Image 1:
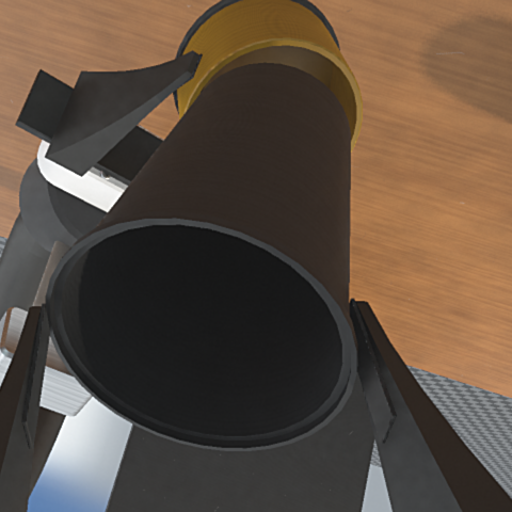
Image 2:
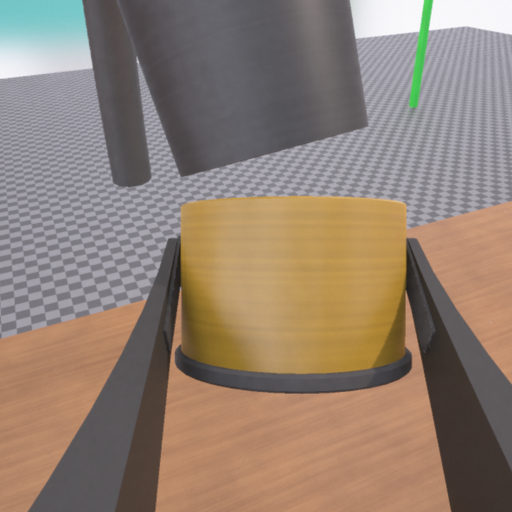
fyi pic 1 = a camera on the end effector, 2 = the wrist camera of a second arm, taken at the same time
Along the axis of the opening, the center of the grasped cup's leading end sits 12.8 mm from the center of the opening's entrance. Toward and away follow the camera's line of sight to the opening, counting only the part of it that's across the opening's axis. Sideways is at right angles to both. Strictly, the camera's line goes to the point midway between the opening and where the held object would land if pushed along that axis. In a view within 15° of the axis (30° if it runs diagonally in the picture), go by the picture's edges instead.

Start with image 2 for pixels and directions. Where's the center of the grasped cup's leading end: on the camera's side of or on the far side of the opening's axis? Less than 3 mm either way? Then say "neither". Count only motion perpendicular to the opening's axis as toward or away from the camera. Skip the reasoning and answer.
neither
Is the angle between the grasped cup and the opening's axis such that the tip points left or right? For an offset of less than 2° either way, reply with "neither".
right
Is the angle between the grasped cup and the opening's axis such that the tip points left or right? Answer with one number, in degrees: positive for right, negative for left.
14
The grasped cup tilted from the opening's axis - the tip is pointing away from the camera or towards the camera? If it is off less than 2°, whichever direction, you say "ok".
away
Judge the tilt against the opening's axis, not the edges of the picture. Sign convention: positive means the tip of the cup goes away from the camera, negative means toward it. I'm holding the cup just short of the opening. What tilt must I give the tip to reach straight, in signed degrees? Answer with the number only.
-10
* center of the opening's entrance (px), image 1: [271, 130]
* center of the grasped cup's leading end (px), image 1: [264, 146]
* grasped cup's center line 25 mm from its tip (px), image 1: [247, 193]
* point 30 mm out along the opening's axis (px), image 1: [288, 187]
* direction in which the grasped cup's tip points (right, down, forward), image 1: [0.30, -0.66, 0.69]
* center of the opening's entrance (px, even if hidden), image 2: [291, 206]
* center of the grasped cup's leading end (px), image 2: [273, 152]
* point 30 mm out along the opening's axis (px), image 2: [292, 79]
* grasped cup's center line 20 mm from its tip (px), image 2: [251, 66]
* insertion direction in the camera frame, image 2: [0.00, 1.00, 0.03]
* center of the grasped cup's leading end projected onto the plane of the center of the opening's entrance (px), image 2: [273, 206]
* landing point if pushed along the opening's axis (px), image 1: [258, 124]
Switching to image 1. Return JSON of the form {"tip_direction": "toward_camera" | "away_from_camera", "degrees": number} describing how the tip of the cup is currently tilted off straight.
{"tip_direction": "away_from_camera", "degrees": 7}
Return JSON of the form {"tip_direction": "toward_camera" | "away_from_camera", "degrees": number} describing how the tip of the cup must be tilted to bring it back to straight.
{"tip_direction": "toward_camera", "degrees": 7}
